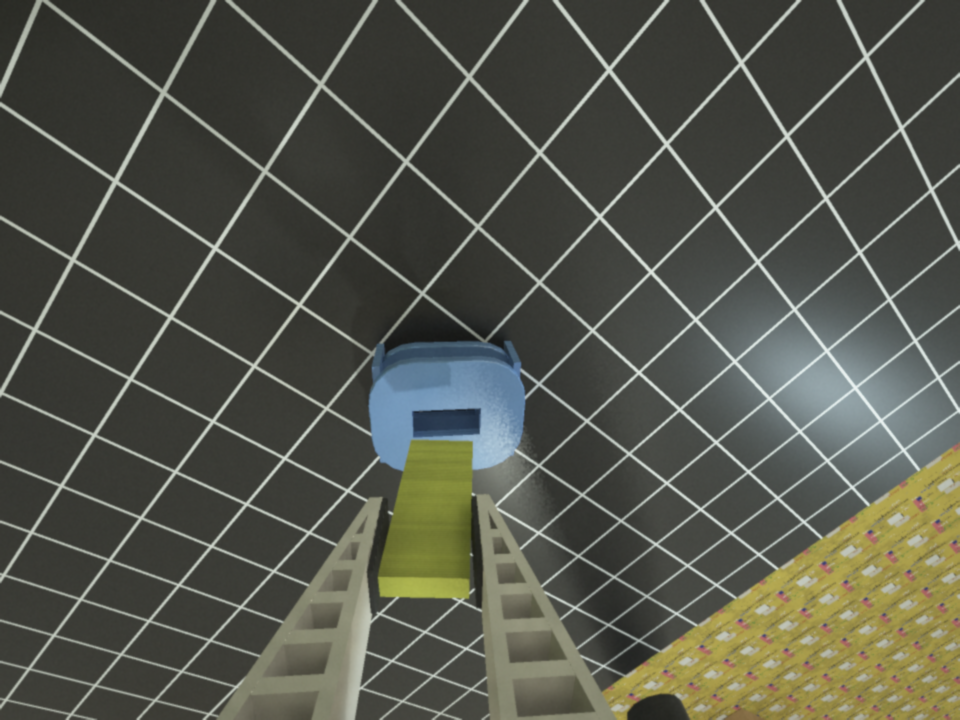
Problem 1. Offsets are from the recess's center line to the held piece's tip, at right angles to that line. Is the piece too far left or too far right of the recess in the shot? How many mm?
Left, 2.6 mm

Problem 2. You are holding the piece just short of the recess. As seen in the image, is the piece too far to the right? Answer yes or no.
No

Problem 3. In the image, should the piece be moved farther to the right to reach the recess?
Yes

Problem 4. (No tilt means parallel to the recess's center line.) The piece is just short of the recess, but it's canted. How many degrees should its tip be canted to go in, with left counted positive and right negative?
+7°

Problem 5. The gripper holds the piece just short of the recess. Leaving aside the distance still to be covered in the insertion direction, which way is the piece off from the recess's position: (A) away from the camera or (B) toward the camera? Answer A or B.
B

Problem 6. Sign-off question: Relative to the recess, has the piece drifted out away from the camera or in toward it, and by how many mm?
In toward the camera, 4.1 mm
